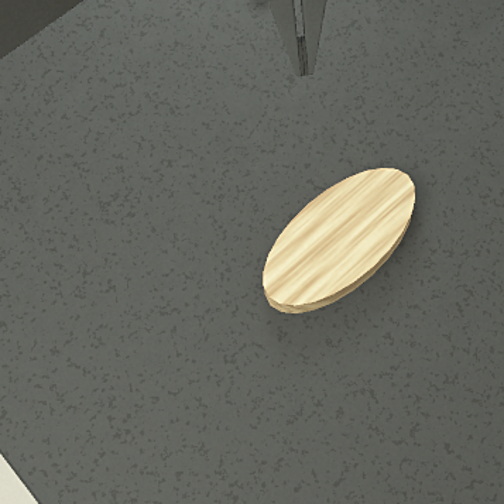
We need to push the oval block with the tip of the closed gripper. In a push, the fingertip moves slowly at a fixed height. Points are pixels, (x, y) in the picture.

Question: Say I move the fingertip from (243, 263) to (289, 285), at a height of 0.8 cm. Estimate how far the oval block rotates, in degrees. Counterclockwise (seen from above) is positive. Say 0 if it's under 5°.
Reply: 16

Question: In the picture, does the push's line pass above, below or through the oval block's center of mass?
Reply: Below it

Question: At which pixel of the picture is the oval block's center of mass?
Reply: (340, 239)

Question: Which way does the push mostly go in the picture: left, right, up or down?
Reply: right
